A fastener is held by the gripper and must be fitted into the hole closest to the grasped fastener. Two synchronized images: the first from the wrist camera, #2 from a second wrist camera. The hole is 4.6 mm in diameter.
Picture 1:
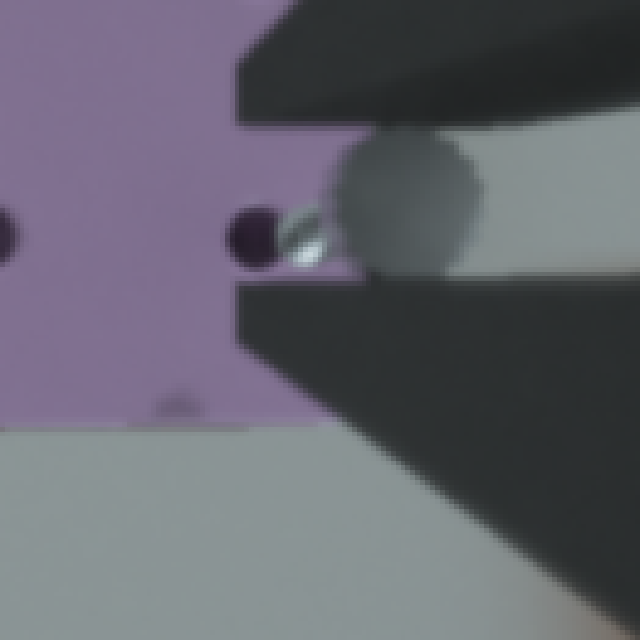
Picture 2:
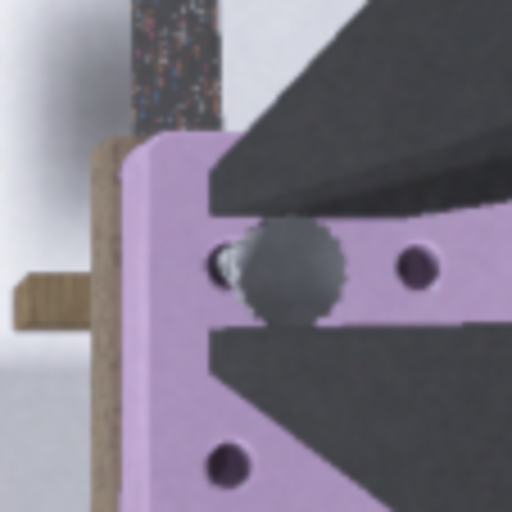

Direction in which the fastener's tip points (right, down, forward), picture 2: [-0.08, -0.08, 0.99]
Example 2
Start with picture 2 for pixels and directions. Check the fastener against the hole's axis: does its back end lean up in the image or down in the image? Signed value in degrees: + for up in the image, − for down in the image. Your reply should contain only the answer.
-5
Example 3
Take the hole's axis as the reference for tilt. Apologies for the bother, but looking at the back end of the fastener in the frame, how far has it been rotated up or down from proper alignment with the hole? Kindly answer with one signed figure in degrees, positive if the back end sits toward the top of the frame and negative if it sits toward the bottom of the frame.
-5°
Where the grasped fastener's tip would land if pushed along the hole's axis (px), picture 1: x=269, y=239
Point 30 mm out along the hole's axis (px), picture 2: x=311, y=251
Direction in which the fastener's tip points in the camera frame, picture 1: [-0.16, 0.08, 0.98]
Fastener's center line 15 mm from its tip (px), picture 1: x=384, y=211
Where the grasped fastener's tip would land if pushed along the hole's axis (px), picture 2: x=222, y=264
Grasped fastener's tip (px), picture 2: x=239, y=261
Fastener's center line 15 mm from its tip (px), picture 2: x=279, y=269
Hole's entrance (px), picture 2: x=230, y=265
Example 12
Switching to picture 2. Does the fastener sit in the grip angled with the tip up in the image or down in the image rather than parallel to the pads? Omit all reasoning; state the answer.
Up
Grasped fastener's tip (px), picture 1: x=304, y=237
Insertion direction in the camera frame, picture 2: [-0.08, 0.00, 1.00]
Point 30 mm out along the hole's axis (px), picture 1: x=422, y=227
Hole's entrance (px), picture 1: x=259, y=238
